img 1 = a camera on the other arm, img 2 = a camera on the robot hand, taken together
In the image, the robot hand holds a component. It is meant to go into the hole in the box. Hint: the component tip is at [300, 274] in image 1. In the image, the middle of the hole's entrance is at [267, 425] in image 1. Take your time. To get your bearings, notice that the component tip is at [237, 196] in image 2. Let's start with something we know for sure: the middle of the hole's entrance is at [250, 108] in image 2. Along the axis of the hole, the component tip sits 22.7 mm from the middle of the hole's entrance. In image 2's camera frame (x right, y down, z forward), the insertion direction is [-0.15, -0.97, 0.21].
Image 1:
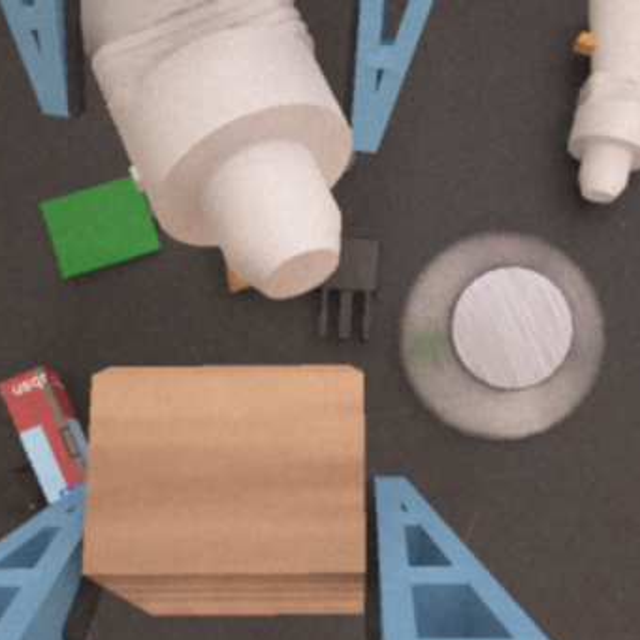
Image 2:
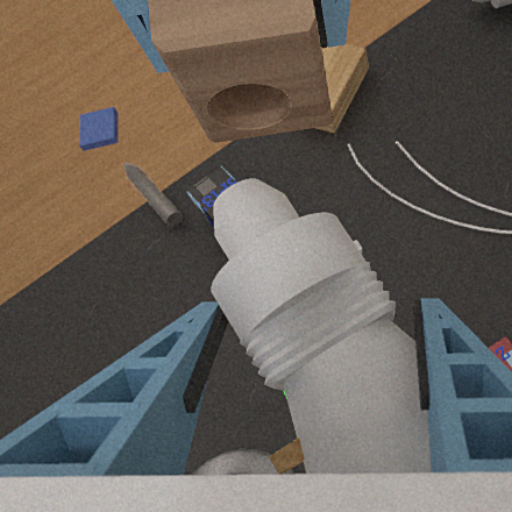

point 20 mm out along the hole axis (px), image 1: [269, 297]
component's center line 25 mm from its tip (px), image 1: [236, 138]
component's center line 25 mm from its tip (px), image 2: [295, 286]
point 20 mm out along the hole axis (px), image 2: [259, 186]
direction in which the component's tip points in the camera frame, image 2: [-0.54, -0.83, 0.16]
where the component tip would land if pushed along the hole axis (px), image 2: [227, 106]
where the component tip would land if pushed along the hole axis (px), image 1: [300, 420]
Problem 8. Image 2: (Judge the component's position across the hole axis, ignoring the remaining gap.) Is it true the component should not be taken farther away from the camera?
No
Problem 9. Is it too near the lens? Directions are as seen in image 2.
Yes
